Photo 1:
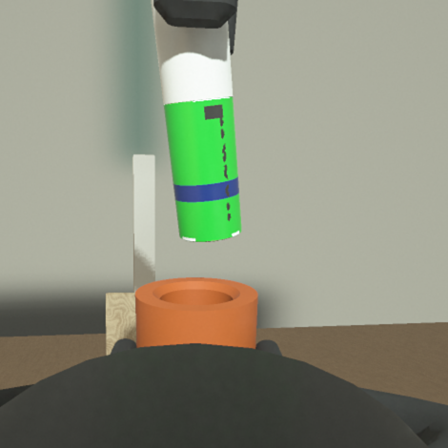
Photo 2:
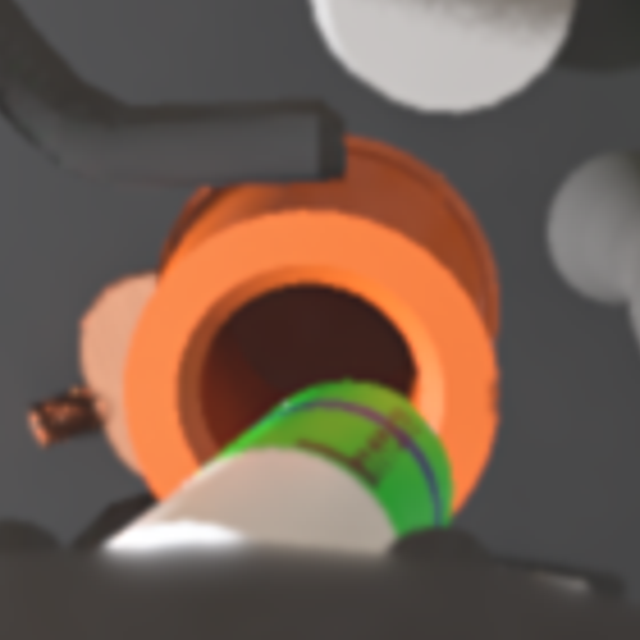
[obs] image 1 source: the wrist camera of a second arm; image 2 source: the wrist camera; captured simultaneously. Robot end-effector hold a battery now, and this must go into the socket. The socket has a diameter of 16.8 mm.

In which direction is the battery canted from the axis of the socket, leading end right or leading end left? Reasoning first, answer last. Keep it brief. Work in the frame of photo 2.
Leading end at (351, 485)
10 mm back along its center line: (328, 512)
If it were straight, that would be at (347, 529)
The difference has a component of 19.2 px left
At about 15.61 px/mm, that's 19.2 / 15.61 = 1.2 mm
Its rear end leans asin(1.2 / 10) = 7° that way, so its leading end points right
Answer: right
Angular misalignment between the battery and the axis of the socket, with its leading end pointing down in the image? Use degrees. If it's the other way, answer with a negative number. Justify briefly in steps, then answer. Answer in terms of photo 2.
Leading end at (351, 485)
10 mm back along its center line: (328, 512)
If it were straight, that would be at (347, 529)
The difference has a component of 15.5 px up in the image
At about 14.97 px/mm, that's 15.5 / 14.97 = 1.0 mm
Its rear end leans asin(1.0 / 10) = 6° that way, so its leading end points down in the image
Answer: 6
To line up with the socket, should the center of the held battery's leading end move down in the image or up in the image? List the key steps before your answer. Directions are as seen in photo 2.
Leading end at (351, 485), socket at (308, 396)
Gap along the axis ≈ 12.9 mm
Pushed straight in, it lands at (355, 435)
Its miss has a component of 38.8 px down in the image
Scale that way ≈ 13.01 px/mm
Offset = 38.8 / 13.01 = 3.0 mm
Answer: up
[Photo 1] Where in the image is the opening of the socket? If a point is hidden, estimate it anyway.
(196, 292)
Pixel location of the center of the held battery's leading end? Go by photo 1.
(210, 233)
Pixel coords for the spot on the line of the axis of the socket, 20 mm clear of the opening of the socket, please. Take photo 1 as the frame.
(197, 203)
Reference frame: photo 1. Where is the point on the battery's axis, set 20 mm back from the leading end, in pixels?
(202, 142)
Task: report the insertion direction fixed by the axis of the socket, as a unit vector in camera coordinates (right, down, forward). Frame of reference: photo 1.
[0.00, 0.97, 0.26]
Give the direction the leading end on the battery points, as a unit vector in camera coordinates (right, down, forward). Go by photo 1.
[0.11, 0.92, 0.37]
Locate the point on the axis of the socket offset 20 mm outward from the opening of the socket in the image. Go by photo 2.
(295, 470)
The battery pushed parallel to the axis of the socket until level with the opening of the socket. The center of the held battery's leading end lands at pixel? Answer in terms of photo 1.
(209, 288)
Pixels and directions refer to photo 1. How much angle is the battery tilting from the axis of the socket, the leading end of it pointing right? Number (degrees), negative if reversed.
6
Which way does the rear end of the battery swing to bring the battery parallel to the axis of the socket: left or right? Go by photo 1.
right
